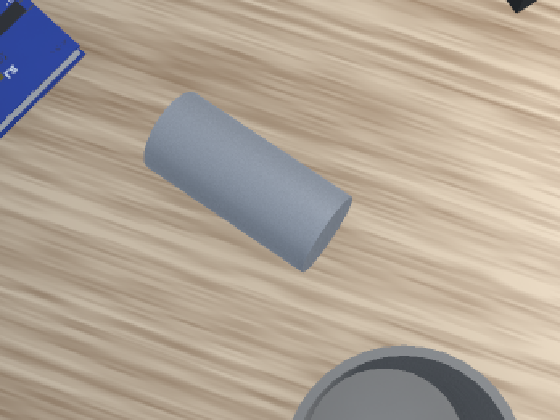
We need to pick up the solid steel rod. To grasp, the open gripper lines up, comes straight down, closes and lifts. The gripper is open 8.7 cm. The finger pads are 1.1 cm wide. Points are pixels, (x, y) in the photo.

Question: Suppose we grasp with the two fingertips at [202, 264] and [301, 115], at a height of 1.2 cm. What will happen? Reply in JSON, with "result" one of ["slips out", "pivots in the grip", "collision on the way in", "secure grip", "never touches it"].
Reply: {"result": "secure grip"}
